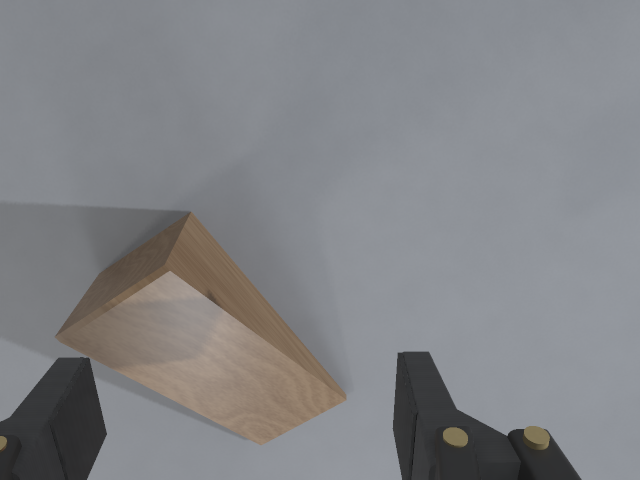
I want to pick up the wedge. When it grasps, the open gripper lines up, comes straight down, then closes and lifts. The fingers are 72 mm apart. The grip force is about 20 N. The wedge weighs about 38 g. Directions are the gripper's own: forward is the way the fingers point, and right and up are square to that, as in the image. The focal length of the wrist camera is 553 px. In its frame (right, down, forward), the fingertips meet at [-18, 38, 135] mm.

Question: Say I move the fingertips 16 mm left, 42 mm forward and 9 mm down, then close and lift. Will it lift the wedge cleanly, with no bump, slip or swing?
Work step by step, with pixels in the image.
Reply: Open fingertips: [98, 330] and [324, 326]
Their height above the table: 8 mm
Way in: clear.
The fingers overlap it by 24 mm from their tips.
Width at the pads: 59 mm
Once gripped, the pads press on it head-on.
Weight: about 38 g
Center of mass: [201, 333], 3 mm horizontally from the middle of where it's gripped
The pads can hold that.
Answer: Yes.
